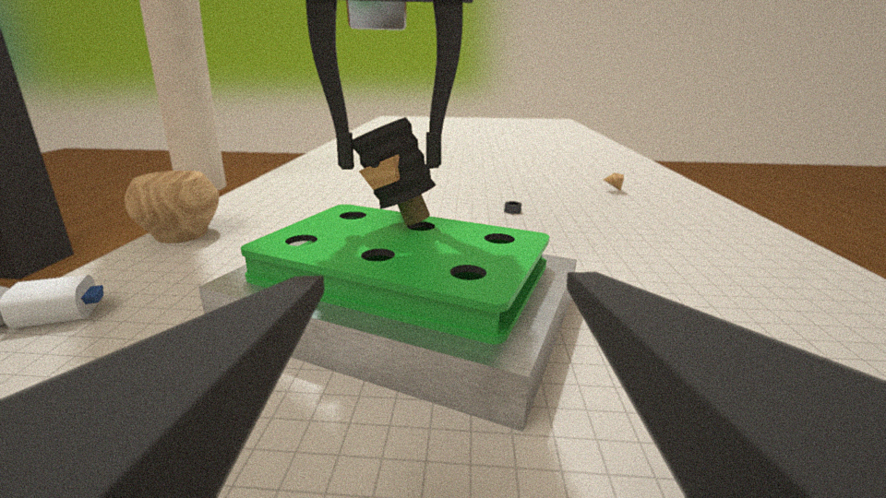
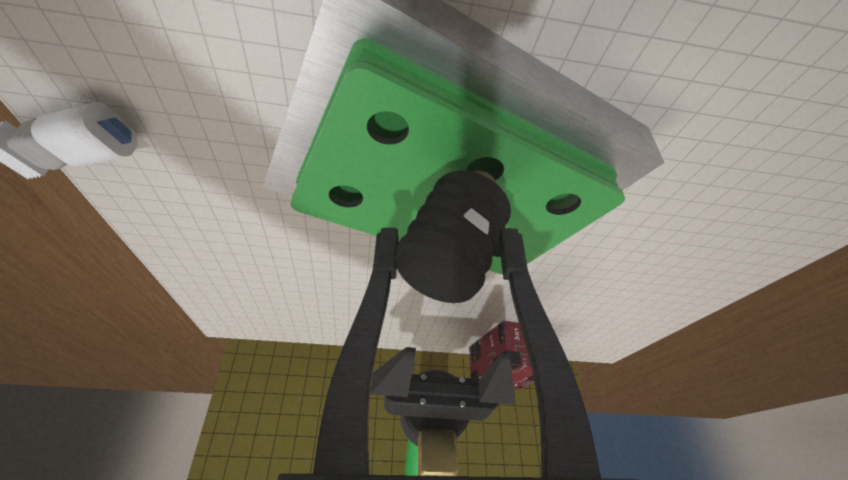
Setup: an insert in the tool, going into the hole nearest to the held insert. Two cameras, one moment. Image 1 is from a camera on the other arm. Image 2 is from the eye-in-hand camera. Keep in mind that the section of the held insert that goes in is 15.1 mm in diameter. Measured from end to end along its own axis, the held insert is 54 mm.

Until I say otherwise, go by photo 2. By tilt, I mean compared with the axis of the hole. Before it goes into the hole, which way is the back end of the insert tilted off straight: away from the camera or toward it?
The back end is tilted 13° toward the camera.

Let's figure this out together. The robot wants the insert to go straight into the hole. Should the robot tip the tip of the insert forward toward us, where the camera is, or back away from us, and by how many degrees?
Forward toward us, 13 degrees.

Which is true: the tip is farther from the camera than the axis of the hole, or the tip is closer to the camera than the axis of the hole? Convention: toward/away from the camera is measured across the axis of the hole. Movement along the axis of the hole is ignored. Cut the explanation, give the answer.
Farther

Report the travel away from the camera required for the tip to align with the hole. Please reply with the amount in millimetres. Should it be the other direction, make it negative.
-3.1

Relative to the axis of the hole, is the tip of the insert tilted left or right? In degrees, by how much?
Right, 20 deg
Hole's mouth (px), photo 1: (421, 226)
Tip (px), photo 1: (418, 220)
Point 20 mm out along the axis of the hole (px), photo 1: (420, 192)
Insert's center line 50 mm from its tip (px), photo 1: (382, 136)
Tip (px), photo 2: (480, 184)
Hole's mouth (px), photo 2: (485, 170)
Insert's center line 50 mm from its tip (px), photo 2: (439, 265)
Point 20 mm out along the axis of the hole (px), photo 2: (488, 206)
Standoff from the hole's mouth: 4.8 mm
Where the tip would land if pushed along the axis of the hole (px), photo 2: (480, 176)
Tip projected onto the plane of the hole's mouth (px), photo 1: (418, 228)
